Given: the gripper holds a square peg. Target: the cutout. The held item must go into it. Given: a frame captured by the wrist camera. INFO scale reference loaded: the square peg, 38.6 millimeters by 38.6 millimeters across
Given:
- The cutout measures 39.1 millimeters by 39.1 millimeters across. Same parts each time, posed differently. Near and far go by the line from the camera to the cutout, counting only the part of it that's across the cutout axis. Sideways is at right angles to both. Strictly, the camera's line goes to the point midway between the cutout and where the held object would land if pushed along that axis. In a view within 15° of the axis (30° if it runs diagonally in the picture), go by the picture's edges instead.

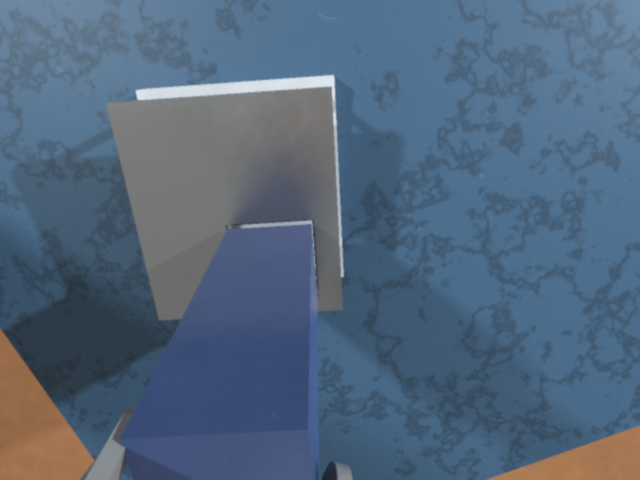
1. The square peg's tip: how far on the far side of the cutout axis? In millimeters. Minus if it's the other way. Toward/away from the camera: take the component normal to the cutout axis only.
0.0

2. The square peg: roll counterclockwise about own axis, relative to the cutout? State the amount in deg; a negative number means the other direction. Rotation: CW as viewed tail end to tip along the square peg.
0

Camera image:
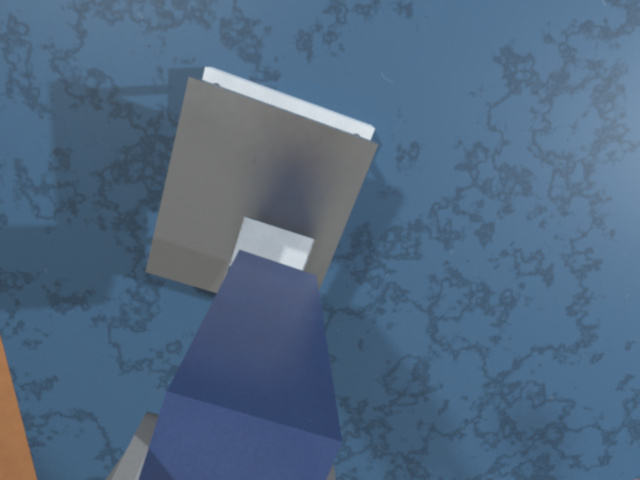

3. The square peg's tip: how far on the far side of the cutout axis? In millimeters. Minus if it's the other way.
6.2

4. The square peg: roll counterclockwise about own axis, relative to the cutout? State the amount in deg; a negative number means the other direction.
-1

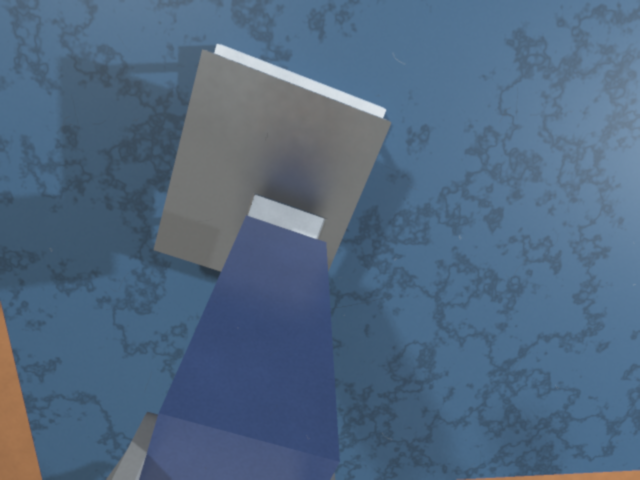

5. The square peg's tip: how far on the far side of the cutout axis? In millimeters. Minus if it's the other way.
0.0

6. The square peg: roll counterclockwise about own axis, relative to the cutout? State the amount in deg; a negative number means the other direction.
0

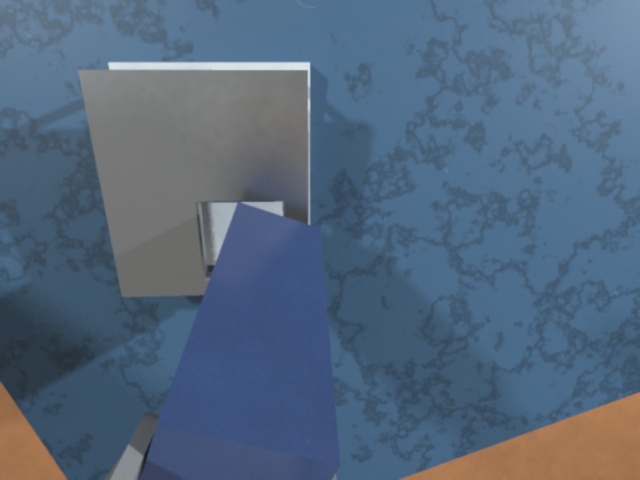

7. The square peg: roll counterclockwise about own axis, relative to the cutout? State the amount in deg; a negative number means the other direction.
-20

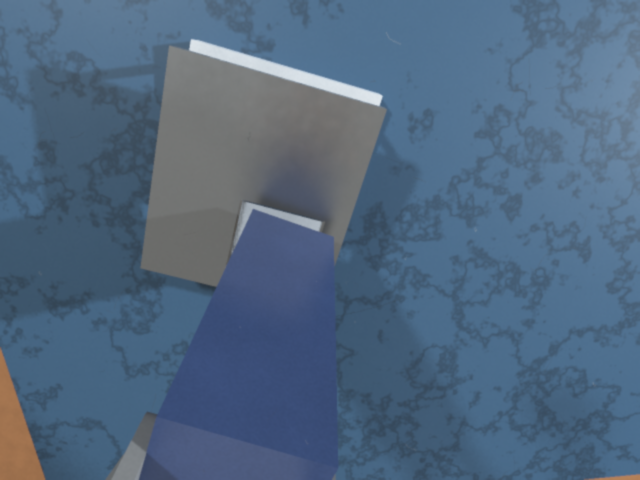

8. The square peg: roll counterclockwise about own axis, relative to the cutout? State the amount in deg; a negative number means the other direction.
-5

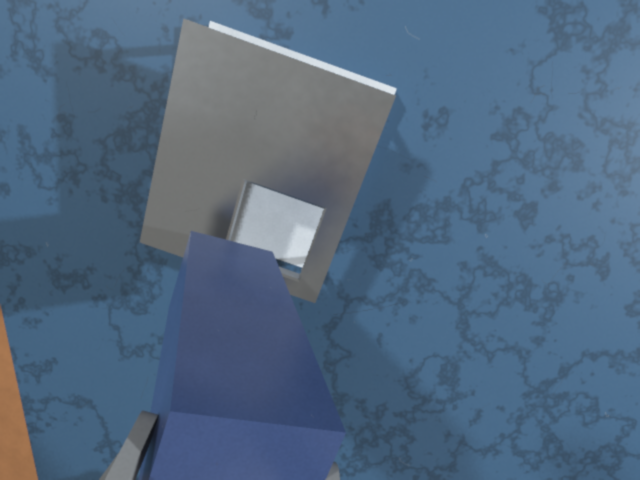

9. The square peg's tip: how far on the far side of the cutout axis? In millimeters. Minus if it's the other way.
27.9

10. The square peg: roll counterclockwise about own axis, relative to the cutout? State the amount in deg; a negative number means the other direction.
-1

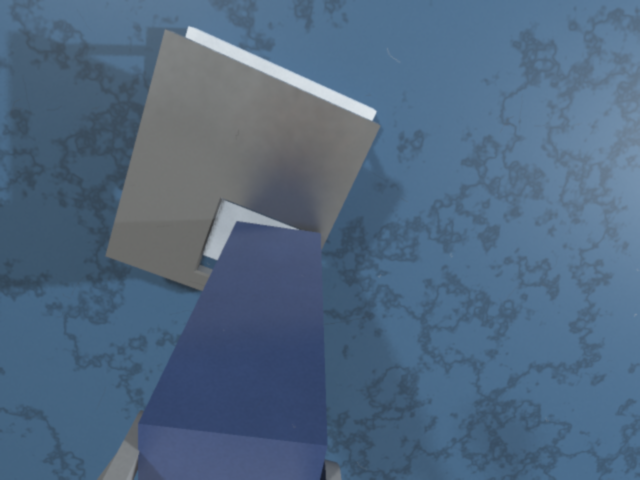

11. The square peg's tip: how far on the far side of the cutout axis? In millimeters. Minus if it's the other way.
1.5

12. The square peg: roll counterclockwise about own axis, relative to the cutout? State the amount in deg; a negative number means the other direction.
14

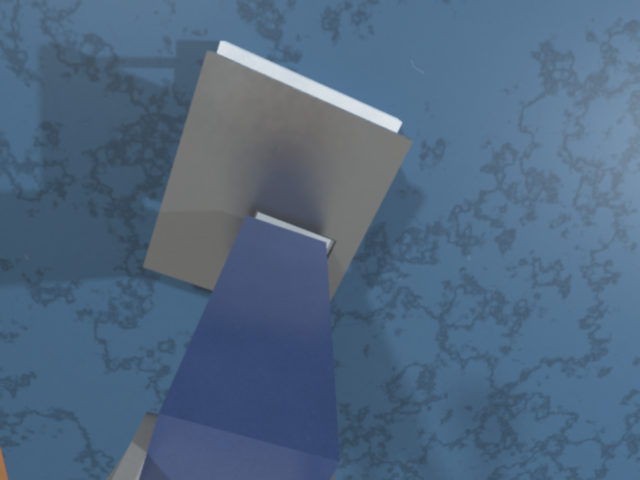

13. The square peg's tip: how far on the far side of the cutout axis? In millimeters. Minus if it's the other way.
-2.0

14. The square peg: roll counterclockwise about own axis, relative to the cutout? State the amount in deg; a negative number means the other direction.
3
